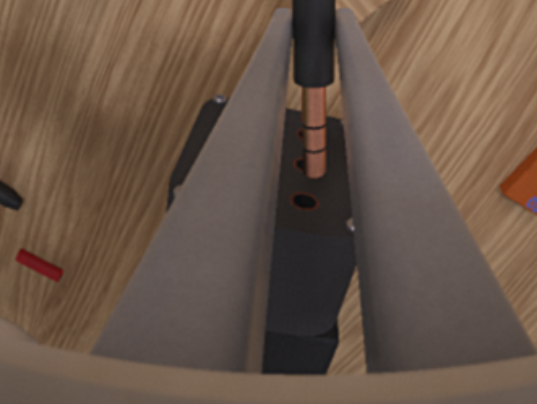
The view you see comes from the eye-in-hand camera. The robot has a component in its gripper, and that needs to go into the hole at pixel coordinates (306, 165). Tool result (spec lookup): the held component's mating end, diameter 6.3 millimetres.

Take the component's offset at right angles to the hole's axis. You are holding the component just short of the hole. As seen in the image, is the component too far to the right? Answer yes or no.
Yes
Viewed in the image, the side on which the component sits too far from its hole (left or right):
Right
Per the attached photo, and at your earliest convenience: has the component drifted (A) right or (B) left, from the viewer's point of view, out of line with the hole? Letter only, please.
A
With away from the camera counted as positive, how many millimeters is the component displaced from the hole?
-19.3 mm
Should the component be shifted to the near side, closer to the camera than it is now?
No
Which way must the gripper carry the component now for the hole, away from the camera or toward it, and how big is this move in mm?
Away from the camera, 19.3 mm.
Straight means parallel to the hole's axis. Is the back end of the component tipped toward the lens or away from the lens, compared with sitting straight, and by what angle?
Toward the lens, 2°
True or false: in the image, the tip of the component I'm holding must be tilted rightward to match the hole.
False
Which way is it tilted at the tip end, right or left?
right
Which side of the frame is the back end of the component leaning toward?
Left
